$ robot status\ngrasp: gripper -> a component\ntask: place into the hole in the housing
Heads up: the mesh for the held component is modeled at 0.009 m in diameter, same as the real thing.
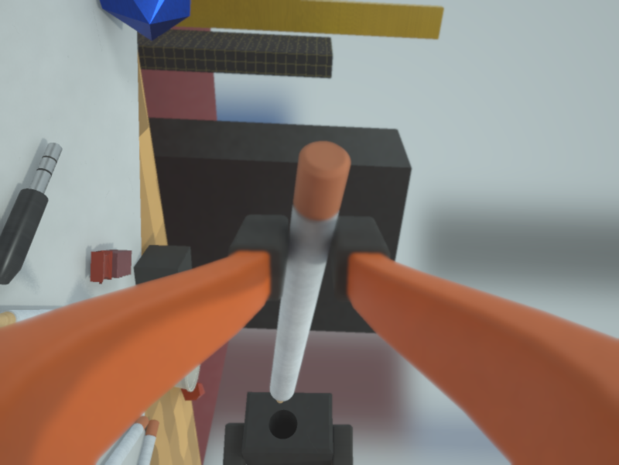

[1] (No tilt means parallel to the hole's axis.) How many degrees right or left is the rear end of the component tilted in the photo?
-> 5° right.
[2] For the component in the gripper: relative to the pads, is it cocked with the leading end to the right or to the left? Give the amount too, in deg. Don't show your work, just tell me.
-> 6 degrees left
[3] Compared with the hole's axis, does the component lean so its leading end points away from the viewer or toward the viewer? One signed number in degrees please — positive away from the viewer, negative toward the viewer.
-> 2
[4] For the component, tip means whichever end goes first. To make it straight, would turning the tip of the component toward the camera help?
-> Yes
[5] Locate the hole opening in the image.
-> (283, 424)
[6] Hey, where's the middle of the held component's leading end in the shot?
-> (279, 403)
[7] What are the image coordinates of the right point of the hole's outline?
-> (297, 422)
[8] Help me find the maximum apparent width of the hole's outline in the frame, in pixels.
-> 30
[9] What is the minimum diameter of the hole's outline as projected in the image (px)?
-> 28
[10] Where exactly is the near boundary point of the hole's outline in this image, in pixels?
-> (284, 438)
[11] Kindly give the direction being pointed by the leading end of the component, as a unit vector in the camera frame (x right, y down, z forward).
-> [-0.11, 0.59, 0.80]
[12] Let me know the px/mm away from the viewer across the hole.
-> 2.3
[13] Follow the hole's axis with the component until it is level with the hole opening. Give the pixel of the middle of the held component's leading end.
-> (281, 423)
